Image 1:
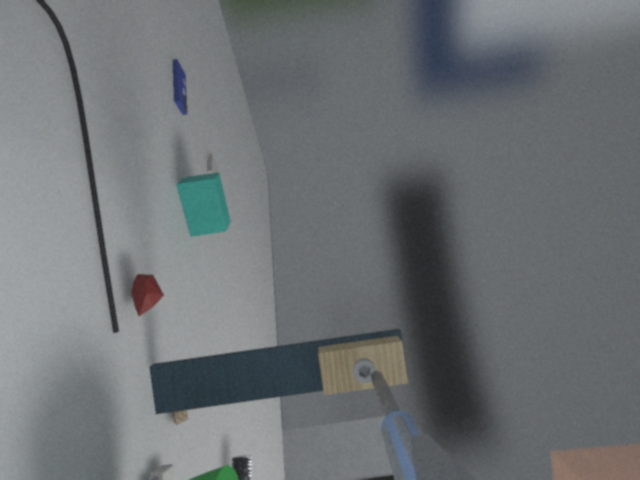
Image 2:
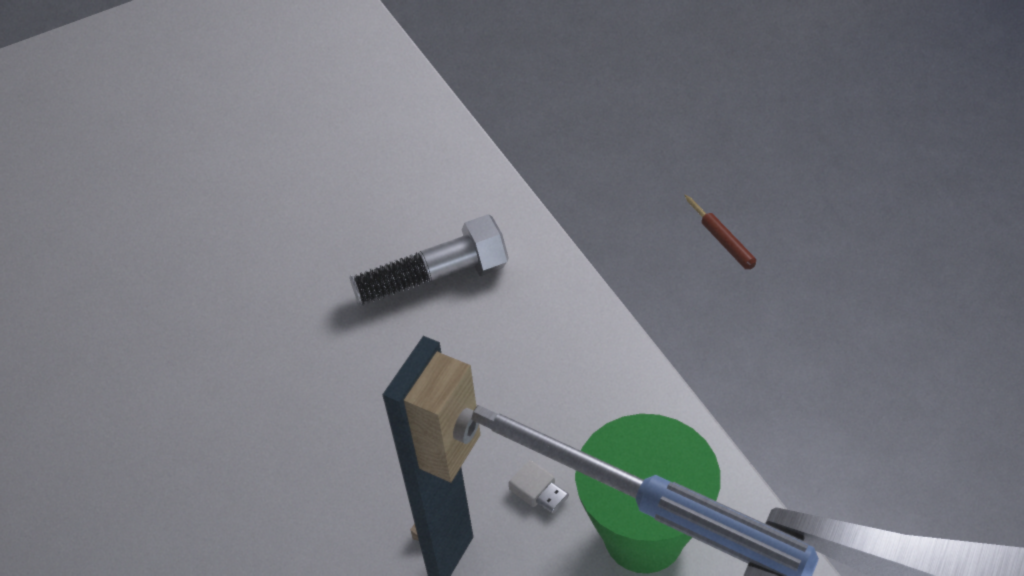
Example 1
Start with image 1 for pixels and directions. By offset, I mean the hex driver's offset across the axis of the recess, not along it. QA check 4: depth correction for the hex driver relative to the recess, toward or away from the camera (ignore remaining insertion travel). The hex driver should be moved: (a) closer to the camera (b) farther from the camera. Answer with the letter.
a
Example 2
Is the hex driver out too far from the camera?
Yes
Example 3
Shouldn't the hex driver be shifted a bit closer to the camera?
Yes
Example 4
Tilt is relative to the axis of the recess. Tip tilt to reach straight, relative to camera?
2° toward the camera.
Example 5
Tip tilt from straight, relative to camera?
2° away from the camera.
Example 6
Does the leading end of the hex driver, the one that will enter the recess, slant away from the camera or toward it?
away
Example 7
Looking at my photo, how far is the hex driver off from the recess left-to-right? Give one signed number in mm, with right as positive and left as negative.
+6 mm
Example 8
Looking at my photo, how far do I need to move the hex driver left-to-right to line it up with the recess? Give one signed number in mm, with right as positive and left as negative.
-6 mm
